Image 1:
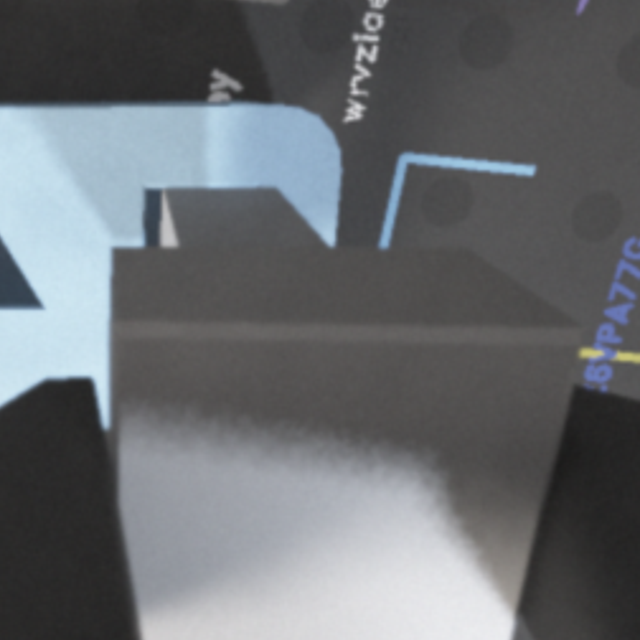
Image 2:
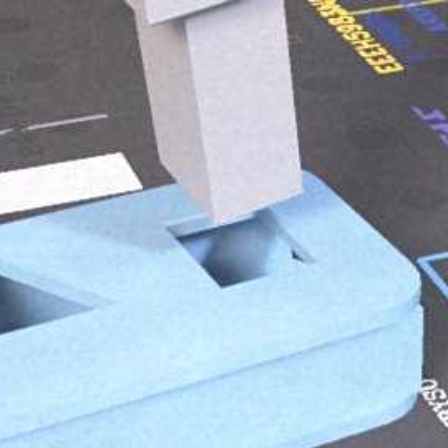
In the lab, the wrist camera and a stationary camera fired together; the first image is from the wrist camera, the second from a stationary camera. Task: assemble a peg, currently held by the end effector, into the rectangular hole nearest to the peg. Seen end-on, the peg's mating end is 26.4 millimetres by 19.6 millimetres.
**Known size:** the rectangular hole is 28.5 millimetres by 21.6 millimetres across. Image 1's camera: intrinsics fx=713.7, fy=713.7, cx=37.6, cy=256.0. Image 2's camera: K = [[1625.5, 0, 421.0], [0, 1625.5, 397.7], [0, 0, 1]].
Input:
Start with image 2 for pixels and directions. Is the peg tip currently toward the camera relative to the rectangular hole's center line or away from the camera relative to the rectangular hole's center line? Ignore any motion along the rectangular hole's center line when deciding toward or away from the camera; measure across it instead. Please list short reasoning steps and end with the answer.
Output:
Image 2: tip at [230, 179], rectangular hole at [240, 241]
Image 1: tip at [215, 257], rectangular hole at [198, 257]
Let g be the gap along the axis, d the offset away from image 2's camera, and s the offset to the right in image 2
s ≈ -1.4 mm
In image 2 it looks 12.7 mm out along the axis: 0.87 g + 0.5 d = 12.7
In image 1 it looks 2.2 mm across the axis (right is positive): 0.92 d + 0.4 s = 2.2
Solving: g = 12.9 mm, d = 3.0 mm
So: Away
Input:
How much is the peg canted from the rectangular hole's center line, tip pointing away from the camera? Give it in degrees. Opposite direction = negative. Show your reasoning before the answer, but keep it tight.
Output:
If it were straight, the peg would be seen about 62° from end-on
It's seen about 55° from end-on
Its rear end leans 62 - 55 = 7° toward the camera, so its tip points away from the camera
So: 7
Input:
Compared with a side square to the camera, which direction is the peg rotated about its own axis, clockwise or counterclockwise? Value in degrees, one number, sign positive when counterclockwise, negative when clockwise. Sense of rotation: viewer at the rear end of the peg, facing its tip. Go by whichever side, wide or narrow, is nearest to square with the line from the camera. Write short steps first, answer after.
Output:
Across its tip, its midline runs from [190, 194] to [270, 165]
Square to the camera, that would run from [186, 185] to [274, 174]
So it's rolled about 22° counterclockwise
So: 22
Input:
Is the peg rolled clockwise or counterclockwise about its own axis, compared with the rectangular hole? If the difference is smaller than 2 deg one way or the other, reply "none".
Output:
none
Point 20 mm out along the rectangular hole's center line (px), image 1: [224, 286]
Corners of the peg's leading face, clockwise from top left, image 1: [166, 190], [271, 190], [261, 321], [162, 319]
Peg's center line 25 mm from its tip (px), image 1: [236, 311]
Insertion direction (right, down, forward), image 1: [-0.01, -0.24, 0.97]
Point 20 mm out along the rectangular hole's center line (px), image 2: [236, 155]
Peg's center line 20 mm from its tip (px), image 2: [219, 96]
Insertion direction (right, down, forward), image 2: [-0.02, 0.81, 0.58]
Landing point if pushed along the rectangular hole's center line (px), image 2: [233, 234]
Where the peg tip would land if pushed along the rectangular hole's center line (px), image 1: [198, 241]
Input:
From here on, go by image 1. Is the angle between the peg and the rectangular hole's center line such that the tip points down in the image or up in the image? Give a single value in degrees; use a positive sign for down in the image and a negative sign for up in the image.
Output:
-5
